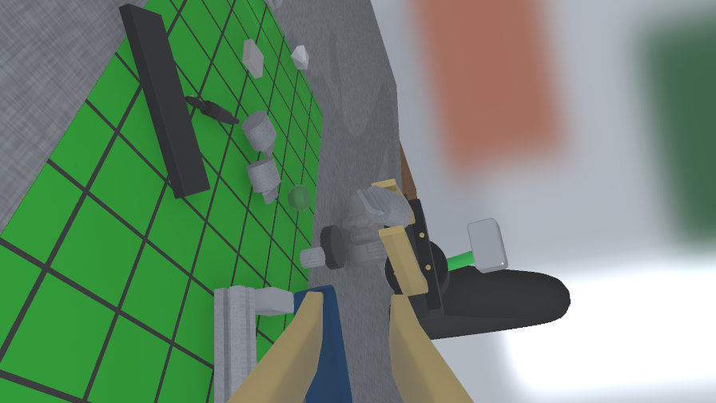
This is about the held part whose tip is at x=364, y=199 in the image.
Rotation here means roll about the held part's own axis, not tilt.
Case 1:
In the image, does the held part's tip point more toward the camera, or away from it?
toward

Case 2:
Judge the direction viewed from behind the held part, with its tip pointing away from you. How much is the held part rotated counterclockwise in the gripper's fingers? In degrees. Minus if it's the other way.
-26.2
